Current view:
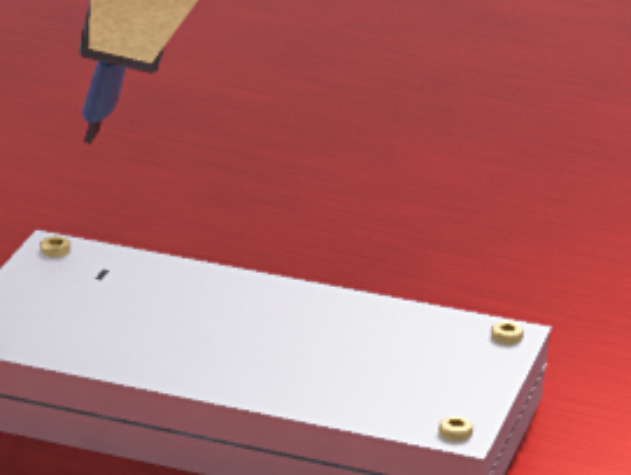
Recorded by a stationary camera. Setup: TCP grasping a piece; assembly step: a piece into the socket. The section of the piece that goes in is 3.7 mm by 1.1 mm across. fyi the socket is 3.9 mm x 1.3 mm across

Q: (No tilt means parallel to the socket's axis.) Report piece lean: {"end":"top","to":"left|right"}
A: {"end":"top","to":"right"}
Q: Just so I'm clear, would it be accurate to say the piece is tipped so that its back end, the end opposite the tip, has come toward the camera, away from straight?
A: Yes
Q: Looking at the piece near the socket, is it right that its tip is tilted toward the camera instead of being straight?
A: No
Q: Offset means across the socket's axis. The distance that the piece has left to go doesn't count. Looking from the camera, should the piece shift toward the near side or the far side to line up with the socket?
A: Far side
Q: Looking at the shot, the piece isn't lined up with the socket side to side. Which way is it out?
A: Left
